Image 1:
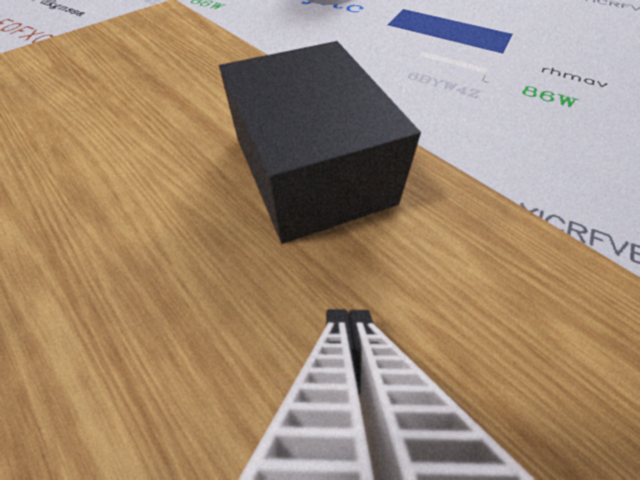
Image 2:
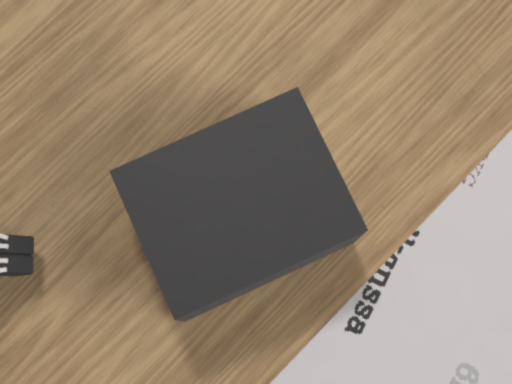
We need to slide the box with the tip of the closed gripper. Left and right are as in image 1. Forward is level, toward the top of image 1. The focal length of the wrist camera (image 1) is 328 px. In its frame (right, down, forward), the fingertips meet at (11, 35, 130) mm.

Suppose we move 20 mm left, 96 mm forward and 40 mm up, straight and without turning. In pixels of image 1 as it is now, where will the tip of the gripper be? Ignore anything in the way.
(301, 94)

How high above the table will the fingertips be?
49 mm

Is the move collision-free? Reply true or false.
false

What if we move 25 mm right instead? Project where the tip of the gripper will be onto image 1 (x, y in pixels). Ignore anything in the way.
(409, 328)

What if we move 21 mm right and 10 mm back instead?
(404, 353)
